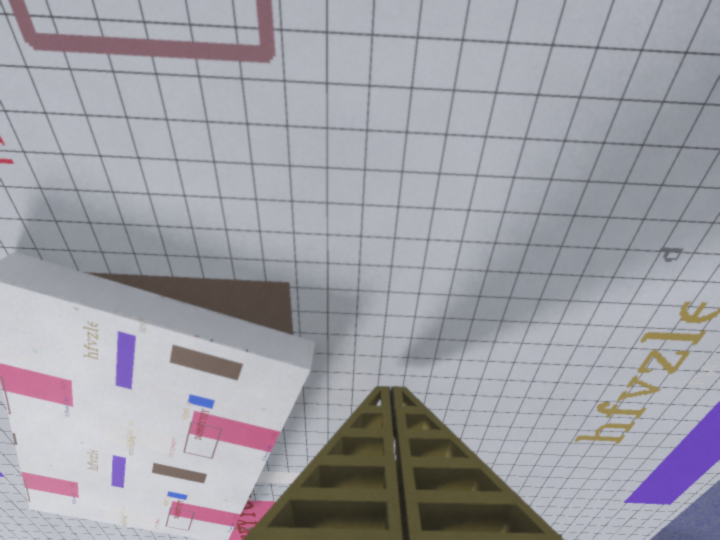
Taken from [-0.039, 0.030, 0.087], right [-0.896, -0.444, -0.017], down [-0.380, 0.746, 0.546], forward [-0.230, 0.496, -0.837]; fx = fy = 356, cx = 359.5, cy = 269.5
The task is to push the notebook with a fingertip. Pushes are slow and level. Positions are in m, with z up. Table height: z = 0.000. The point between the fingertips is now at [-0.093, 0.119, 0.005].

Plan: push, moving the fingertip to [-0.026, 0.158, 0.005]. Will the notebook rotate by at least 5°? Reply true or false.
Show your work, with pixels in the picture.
The push goes from [390, 390] to [175, 396].
In the picture, it goes mostly left.
The center of mass is at [150, 438].
The push's line passes above the center of mass.
Pushing left, above the center of mass, turns it counterclockwise.
Answer: true
